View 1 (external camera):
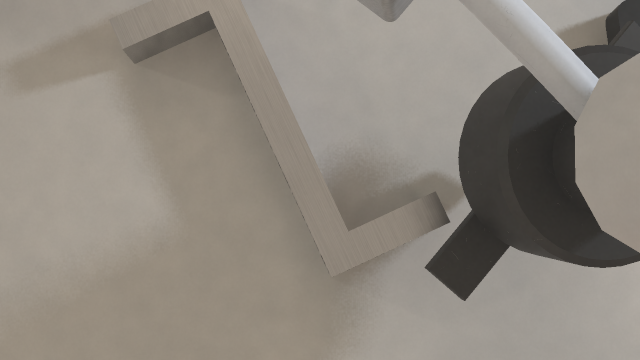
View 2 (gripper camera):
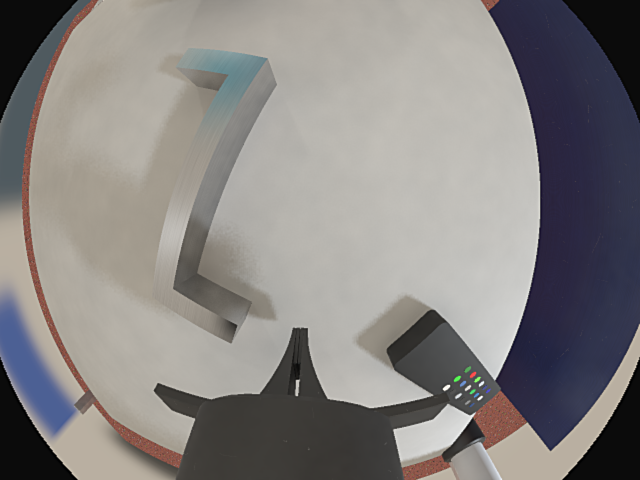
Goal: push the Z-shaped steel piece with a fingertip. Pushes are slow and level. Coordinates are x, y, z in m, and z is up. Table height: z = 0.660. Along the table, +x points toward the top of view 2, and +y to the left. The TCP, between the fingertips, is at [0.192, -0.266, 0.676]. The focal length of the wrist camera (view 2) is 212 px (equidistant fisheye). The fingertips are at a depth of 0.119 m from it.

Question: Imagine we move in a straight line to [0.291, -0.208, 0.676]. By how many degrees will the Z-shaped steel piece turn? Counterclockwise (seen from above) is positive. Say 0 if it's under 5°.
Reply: 0
